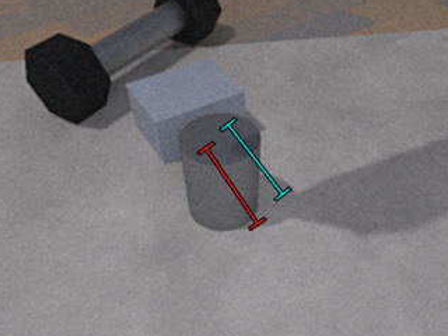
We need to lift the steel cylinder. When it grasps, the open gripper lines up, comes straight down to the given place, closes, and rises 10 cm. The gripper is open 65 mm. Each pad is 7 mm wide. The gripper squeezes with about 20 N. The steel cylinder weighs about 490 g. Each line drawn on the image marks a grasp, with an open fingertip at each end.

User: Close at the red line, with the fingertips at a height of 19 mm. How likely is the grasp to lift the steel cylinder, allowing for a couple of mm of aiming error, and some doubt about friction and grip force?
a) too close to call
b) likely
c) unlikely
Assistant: b
